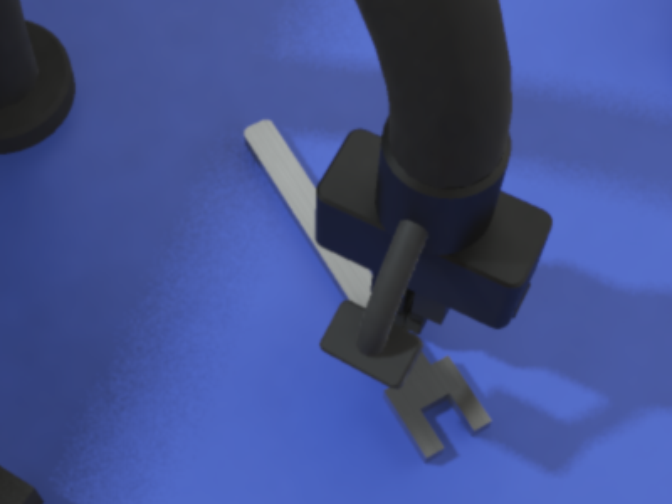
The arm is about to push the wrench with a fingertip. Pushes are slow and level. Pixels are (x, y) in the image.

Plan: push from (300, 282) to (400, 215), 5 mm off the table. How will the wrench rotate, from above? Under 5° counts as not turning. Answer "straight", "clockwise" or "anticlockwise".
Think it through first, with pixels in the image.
In the image, it goes mostly right.
The center of mass is at (360, 290).
The push's line passes above the center of mass.
Pushing right, above the center of mass, turns it clockwise.
Answer: clockwise
